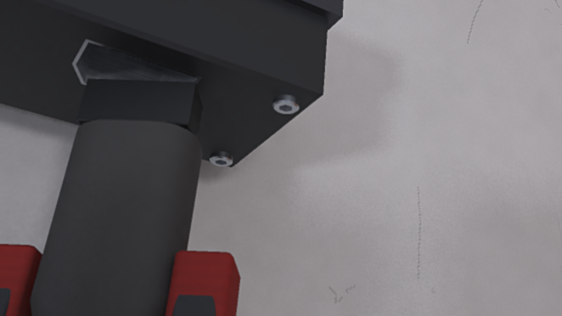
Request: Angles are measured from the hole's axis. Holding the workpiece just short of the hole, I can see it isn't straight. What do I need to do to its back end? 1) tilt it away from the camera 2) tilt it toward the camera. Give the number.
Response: 1
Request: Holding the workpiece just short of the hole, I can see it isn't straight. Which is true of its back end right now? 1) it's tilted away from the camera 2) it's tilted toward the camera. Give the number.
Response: 2
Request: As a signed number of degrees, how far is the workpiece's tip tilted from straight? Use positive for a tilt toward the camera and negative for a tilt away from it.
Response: -2.0°
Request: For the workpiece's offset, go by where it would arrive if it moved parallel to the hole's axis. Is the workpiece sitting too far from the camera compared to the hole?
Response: Yes
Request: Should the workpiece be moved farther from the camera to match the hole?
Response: No
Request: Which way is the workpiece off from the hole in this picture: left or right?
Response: right
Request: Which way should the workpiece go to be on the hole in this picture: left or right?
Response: left
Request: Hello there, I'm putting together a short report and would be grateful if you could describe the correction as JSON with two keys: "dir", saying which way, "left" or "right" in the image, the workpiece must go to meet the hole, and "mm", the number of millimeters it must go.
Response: {"dir": "left", "mm": 4}
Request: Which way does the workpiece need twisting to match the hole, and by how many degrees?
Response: Clockwise, 31.6°
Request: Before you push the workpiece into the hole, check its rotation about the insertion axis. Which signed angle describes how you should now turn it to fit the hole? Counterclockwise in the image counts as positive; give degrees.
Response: -31.6°
